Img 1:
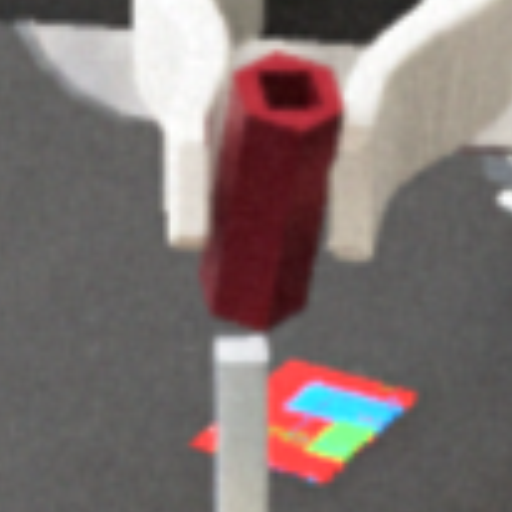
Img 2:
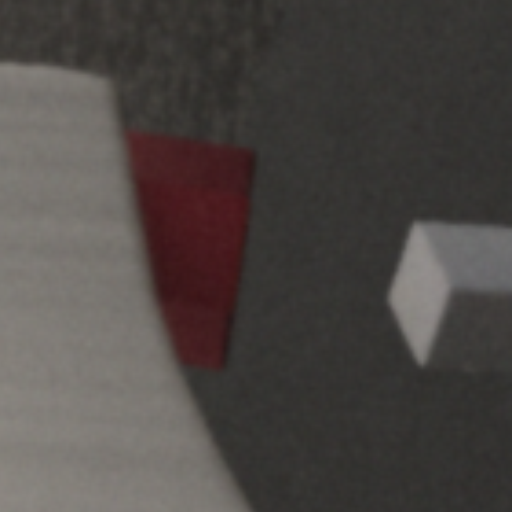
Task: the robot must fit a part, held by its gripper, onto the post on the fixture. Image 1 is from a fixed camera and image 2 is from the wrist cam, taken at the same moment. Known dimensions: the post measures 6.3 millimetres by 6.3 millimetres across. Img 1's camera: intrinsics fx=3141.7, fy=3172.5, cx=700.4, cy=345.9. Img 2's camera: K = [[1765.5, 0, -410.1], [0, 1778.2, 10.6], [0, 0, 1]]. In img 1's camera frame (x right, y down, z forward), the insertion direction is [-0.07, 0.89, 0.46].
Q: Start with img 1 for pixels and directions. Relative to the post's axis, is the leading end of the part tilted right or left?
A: Left
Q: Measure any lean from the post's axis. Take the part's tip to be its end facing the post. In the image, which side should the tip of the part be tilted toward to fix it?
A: Right
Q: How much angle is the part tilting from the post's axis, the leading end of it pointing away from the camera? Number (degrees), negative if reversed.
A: 19
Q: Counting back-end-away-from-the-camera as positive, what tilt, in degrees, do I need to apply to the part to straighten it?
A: 19 degrees
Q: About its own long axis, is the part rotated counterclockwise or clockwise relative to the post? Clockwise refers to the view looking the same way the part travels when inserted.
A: Counterclockwise
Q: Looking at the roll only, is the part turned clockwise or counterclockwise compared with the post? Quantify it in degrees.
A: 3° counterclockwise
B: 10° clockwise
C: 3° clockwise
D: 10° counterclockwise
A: D
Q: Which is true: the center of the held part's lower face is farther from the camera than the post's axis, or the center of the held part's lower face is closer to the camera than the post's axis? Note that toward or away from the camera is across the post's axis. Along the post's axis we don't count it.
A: Closer
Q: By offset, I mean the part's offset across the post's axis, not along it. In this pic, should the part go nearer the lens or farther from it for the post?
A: Farther
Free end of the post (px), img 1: [241, 349]
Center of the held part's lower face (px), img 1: [251, 294]
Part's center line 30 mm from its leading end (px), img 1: [285, 114]
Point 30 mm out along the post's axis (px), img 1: [241, 129]
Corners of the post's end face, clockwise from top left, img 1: [215, 338], [265, 337], [269, 360], [218, 362]
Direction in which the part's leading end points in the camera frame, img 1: [-0.23, 0.69, 0.69]
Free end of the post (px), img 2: [418, 293]
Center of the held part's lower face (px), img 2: [242, 260]
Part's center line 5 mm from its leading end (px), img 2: [159, 245]
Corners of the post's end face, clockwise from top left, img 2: [415, 218], [451, 286], [421, 369], [388, 299]
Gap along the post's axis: 9 mm
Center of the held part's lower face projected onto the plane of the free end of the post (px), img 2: [396, 270]
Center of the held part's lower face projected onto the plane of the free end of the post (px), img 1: [251, 361]
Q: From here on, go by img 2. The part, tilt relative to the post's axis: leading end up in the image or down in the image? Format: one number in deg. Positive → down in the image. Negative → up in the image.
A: 7
